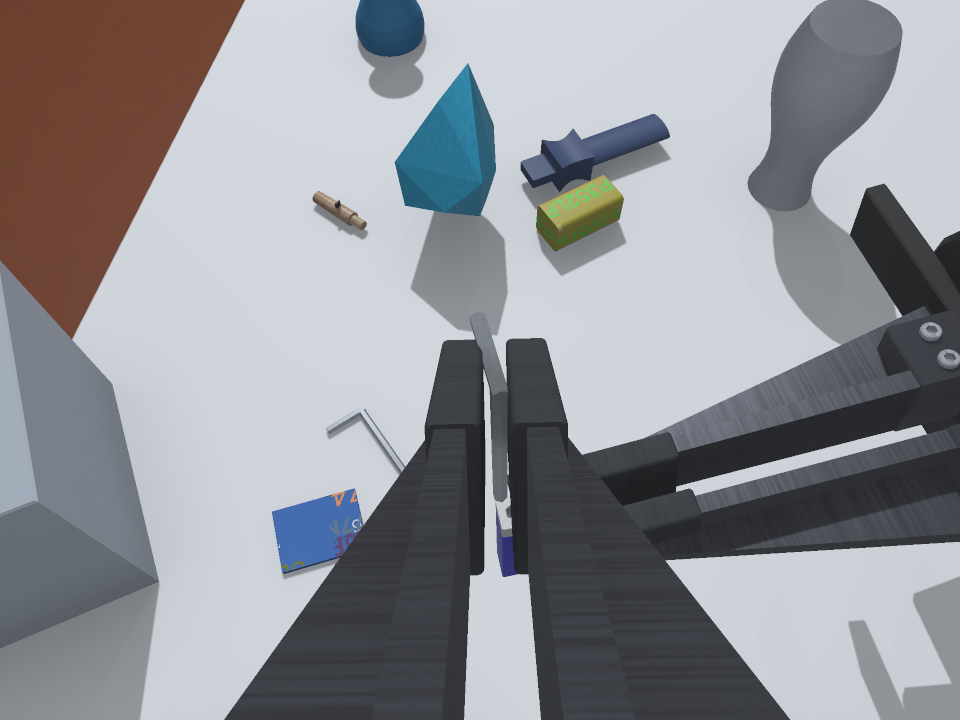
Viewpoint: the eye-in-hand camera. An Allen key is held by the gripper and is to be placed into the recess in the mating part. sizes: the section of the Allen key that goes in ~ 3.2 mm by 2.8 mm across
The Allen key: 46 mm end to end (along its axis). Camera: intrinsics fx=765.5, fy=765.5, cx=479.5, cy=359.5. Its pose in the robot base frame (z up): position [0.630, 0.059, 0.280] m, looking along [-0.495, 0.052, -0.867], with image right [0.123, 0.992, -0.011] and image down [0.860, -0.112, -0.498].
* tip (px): (500, 496)
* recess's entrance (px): (513, 511)
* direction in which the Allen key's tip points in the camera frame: [0.03, 0.56, 0.83]
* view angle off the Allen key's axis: 24°
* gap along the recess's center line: 8 mm
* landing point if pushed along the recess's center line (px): (500, 510)
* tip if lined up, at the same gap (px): (513, 497)
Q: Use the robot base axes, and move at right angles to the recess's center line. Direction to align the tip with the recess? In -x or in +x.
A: +x
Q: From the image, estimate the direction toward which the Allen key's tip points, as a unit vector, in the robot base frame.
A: [0.07, 0.01, -1.00]
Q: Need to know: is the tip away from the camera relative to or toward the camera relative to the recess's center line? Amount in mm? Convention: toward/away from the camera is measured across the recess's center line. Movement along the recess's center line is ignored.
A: 0 mm
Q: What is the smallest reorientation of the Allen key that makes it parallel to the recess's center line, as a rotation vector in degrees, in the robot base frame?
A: [0, 0, 0]
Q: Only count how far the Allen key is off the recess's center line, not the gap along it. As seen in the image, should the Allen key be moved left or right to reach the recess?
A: Right
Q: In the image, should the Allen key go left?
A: No
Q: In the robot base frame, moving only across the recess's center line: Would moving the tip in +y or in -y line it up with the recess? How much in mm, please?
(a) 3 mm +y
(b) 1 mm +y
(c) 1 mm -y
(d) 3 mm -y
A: a
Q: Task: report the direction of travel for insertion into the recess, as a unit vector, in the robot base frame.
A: [0.07, 0.01, -1.00]
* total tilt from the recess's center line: 0°
